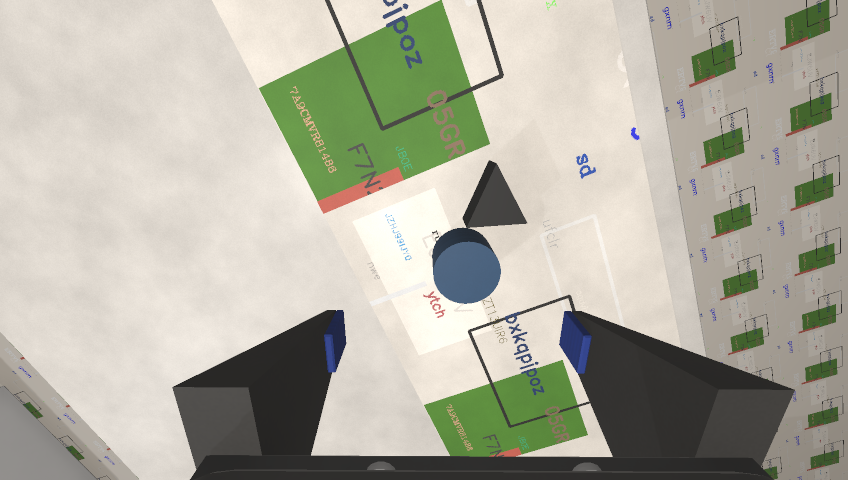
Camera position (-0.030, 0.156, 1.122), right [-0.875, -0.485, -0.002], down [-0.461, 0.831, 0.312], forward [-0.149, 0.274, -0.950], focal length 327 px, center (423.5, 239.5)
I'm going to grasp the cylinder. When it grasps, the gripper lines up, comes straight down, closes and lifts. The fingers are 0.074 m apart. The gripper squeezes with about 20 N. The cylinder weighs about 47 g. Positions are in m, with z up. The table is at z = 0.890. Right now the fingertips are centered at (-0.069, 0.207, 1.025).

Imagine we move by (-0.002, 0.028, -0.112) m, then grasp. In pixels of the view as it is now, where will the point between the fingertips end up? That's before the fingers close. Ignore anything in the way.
(421, 267)

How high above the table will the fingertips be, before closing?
0.023 m

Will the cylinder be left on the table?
Yes.

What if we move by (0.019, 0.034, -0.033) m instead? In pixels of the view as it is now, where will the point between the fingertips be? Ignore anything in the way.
(373, 324)

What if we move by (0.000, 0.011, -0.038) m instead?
(434, 298)

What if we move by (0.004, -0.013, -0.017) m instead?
(458, 271)

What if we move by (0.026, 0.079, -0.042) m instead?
(325, 376)
